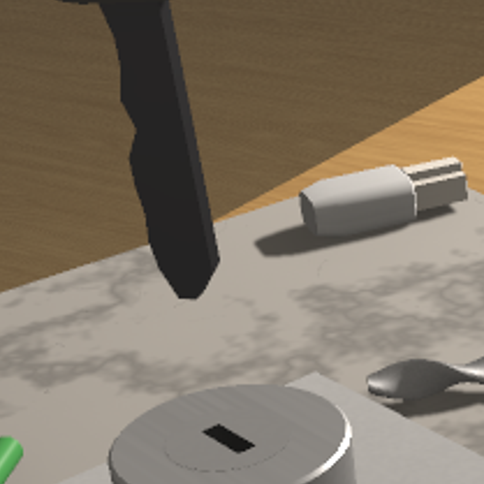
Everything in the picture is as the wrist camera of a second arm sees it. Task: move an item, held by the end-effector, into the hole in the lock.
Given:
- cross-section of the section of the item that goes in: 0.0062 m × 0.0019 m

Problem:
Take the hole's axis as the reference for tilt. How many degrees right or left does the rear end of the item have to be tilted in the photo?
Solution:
2° right.

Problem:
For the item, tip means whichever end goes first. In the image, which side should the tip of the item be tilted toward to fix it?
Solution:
Left

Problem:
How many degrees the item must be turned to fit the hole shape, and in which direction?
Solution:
33° clockwise

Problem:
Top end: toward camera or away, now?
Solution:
toward

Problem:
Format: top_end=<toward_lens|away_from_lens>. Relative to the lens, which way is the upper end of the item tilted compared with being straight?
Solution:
top_end=toward_lens

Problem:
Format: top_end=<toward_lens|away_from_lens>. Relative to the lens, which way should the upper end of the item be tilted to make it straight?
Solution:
top_end=away_from_lens

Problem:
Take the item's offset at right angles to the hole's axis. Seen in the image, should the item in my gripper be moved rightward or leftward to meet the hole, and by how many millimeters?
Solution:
Rightward, 1 mm

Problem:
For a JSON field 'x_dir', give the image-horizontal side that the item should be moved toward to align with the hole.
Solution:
right

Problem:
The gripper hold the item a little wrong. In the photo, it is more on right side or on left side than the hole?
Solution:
Left side

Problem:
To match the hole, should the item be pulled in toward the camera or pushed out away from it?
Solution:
Pulled in
